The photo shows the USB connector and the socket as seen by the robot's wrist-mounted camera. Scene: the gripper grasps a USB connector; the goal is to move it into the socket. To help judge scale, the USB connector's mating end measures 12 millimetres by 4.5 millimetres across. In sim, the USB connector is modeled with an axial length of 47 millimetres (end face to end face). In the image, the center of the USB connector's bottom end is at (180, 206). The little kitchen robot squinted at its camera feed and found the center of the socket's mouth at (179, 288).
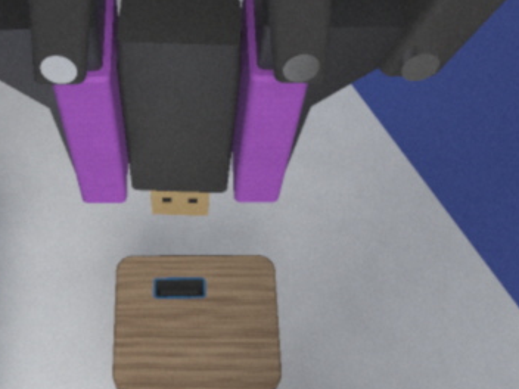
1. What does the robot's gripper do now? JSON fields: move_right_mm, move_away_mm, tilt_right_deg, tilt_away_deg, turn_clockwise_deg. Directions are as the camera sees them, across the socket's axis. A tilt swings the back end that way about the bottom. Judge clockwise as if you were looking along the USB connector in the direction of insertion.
{"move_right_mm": -0.3, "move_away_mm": -4.8, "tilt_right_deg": 0, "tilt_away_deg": 0, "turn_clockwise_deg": -3}
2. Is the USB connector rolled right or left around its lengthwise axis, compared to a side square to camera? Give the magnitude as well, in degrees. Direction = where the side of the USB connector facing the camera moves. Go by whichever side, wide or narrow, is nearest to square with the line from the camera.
3° left
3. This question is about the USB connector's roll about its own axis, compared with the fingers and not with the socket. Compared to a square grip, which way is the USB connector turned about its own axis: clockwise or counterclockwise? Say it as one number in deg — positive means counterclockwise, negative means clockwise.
-3
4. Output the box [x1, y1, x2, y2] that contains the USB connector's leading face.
[151, 196, 208, 216]
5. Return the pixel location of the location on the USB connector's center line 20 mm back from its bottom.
(180, 145)
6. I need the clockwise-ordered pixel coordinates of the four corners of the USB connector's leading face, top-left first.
(152, 196), (208, 198), (208, 216), (151, 214)
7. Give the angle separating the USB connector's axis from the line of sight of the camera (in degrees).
33
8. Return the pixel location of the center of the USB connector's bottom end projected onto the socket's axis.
(179, 226)
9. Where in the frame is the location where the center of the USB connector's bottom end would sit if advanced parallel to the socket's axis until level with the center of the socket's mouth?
(180, 271)
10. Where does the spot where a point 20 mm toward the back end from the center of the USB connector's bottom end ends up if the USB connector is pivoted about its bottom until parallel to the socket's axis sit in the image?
(180, 145)
